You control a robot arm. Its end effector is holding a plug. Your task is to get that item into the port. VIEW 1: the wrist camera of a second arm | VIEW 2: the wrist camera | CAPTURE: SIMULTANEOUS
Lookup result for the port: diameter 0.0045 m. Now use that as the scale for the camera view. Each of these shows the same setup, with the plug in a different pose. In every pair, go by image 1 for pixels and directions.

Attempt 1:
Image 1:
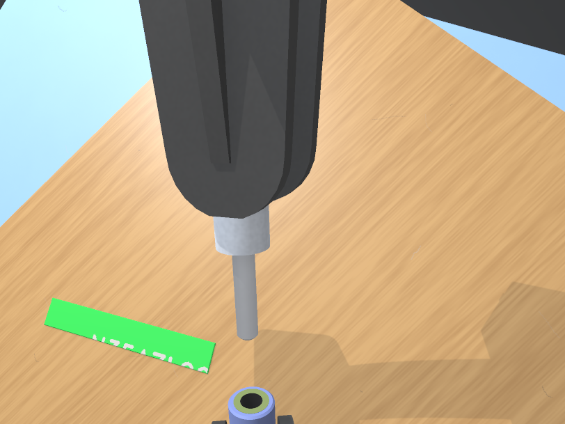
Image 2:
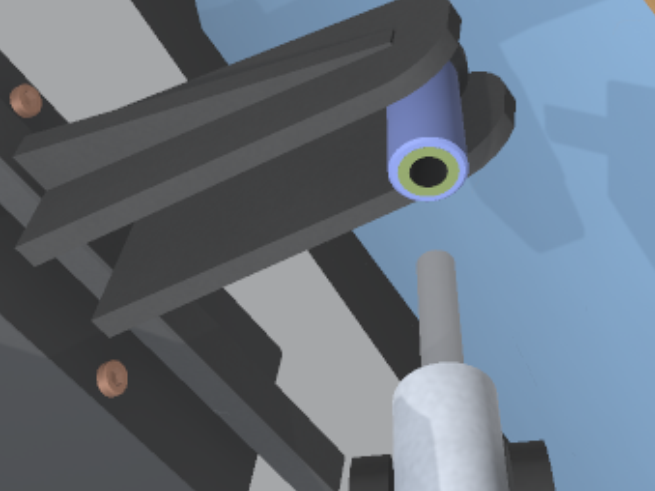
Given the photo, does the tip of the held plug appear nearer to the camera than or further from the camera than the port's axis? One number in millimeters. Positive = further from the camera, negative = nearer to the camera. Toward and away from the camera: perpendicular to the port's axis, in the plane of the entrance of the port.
0

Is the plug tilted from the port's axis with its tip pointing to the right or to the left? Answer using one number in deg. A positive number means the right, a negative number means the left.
0

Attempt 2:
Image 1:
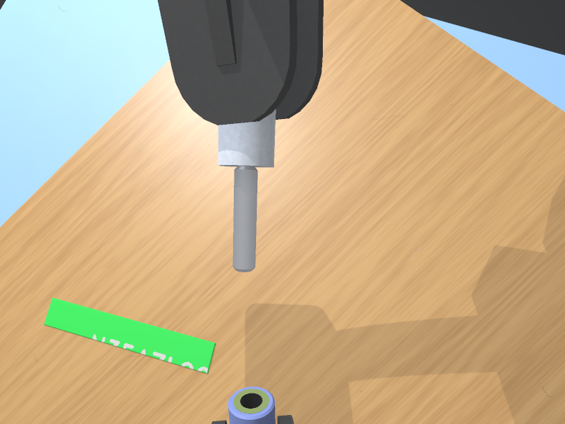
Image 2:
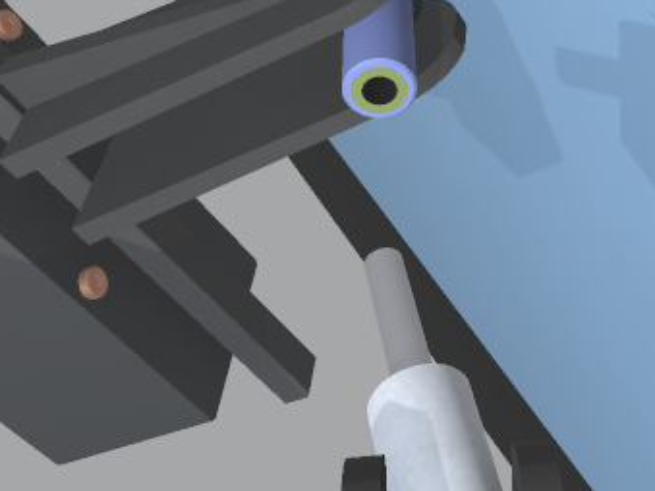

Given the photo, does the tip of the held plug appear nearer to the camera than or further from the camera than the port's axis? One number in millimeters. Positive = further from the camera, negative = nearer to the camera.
0

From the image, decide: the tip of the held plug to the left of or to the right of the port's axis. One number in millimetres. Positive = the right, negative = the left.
0

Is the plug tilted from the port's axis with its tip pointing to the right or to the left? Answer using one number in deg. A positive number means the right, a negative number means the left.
-4

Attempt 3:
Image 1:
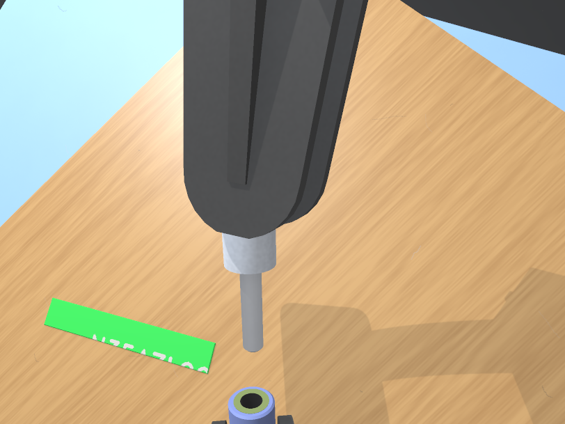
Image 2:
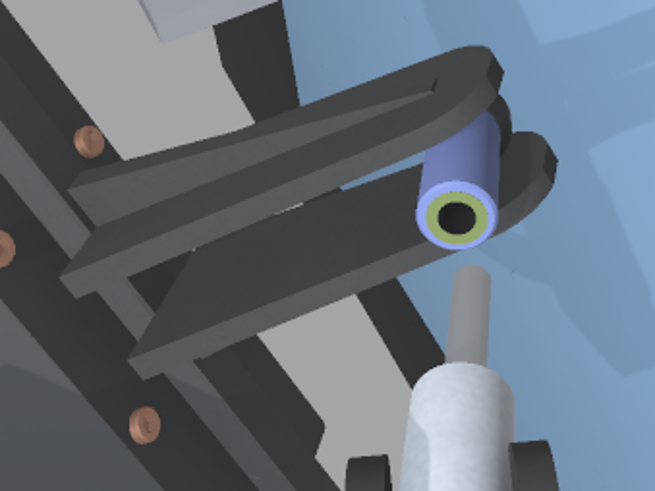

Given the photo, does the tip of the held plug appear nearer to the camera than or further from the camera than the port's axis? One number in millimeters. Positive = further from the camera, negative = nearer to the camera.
2

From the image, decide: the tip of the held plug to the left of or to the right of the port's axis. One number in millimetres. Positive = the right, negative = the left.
1

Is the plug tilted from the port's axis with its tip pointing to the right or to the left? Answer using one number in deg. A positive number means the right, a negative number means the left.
-1

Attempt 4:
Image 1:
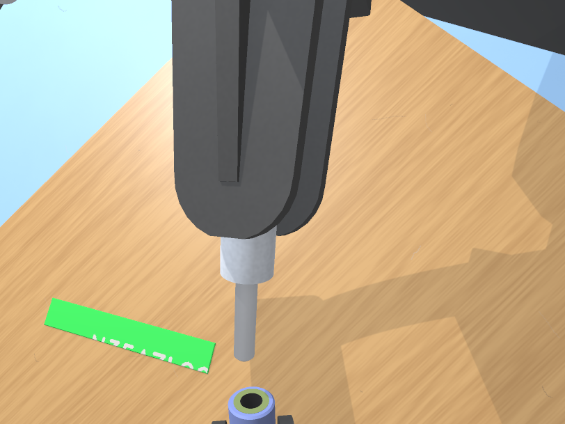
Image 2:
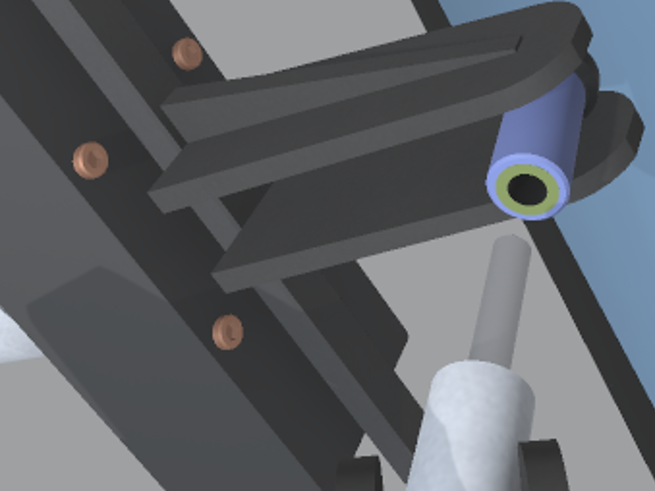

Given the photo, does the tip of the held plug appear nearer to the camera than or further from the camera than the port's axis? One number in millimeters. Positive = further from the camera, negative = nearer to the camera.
0

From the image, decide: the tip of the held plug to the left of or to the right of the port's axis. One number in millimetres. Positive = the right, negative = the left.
-1

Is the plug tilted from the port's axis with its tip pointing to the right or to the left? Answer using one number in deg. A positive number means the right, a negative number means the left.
-5
